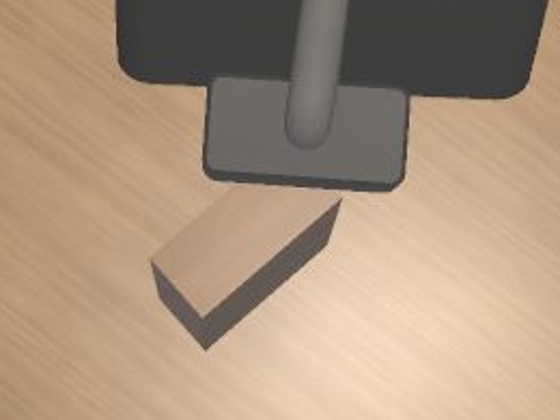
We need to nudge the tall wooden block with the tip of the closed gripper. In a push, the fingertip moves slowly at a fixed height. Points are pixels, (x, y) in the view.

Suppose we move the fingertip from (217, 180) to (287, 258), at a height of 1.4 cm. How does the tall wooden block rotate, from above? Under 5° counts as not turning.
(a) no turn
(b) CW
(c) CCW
b
